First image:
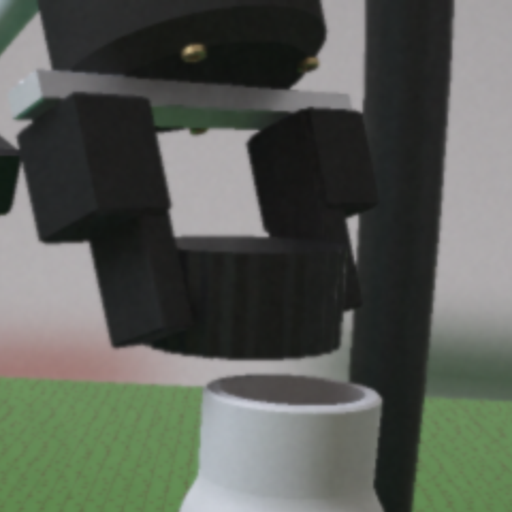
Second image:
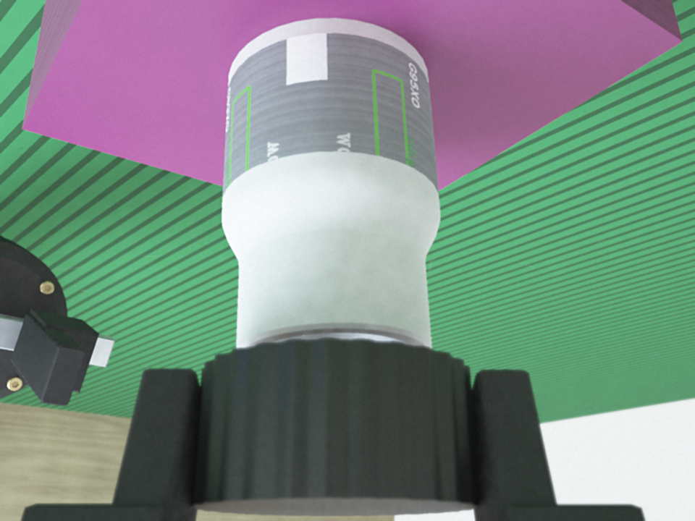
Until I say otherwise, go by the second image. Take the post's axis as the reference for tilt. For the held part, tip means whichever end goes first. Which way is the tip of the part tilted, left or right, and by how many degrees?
Right, 2 degrees

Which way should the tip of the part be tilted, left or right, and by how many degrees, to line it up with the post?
Left, 2 degrees

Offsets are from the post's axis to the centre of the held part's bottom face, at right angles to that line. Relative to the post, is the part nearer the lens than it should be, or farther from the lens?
Nearer

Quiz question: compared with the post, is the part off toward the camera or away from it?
Toward it
